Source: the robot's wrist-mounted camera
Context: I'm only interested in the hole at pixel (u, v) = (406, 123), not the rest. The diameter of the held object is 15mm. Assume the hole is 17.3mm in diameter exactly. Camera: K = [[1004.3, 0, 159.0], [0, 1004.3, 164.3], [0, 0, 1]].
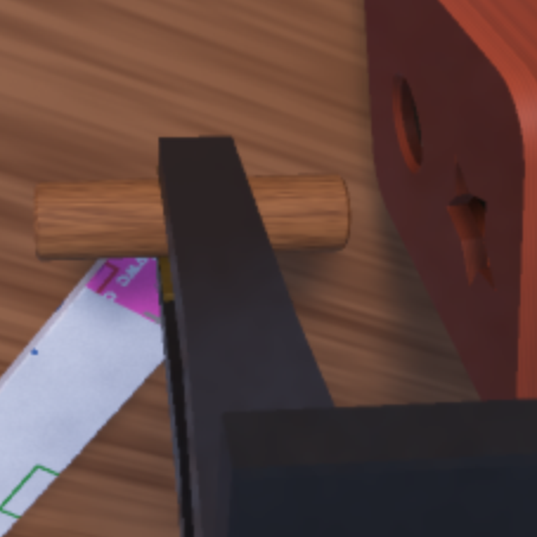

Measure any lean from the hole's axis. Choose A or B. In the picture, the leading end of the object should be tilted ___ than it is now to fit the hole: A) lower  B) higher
B
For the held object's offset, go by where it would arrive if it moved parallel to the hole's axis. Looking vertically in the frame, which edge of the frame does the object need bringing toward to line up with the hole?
The top edge
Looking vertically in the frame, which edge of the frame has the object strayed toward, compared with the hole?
The bottom edge
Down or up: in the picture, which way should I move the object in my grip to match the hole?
up
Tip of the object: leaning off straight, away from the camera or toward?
Away
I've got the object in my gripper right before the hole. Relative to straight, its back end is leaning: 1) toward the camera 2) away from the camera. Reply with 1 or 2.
1
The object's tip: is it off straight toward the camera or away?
Away, by 6°.
